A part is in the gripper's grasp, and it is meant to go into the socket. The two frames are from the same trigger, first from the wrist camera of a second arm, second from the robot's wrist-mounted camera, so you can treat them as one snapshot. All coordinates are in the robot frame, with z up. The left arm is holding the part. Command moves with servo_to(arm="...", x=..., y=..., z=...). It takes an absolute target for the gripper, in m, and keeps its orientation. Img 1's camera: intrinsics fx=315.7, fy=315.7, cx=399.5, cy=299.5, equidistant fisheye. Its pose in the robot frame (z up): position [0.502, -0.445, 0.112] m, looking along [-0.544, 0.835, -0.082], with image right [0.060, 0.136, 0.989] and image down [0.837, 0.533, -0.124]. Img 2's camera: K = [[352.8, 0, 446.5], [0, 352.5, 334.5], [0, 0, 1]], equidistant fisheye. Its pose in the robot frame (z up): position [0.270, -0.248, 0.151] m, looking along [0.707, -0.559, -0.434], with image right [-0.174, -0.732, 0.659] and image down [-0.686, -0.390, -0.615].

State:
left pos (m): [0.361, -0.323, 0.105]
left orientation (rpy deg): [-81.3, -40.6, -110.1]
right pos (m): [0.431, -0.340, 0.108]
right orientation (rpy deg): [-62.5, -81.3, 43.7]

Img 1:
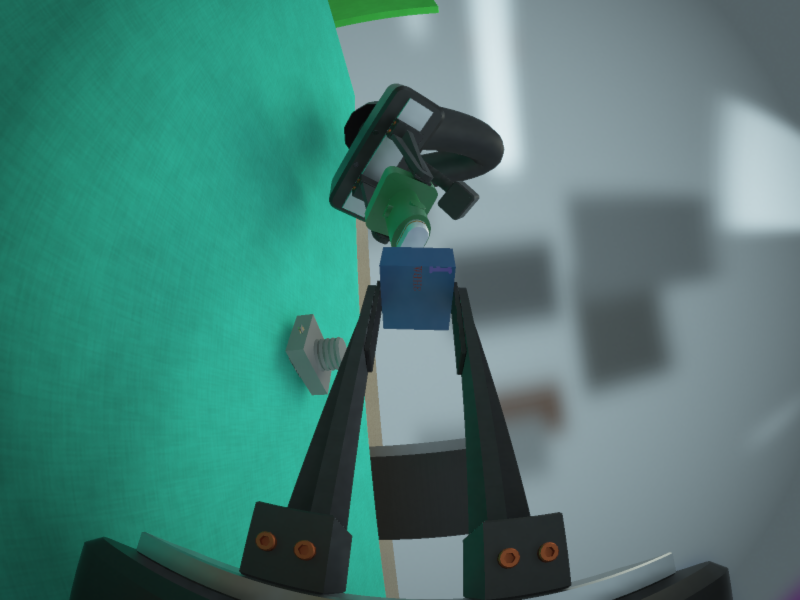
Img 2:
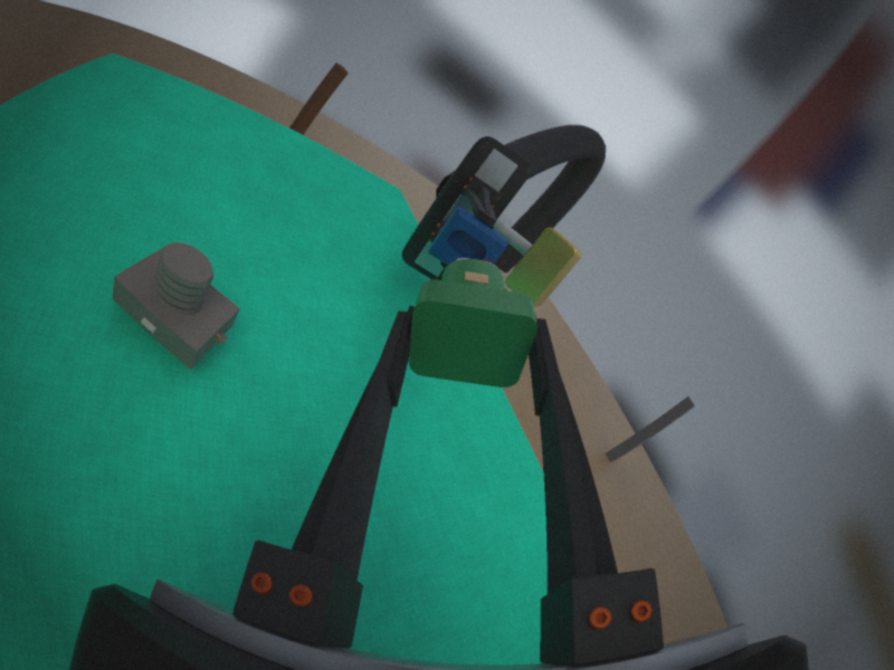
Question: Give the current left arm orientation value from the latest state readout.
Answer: [-81.3, -40.6, -110.1]

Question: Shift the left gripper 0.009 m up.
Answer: servo_to(arm="left", x=0.361, y=-0.323, z=0.114)
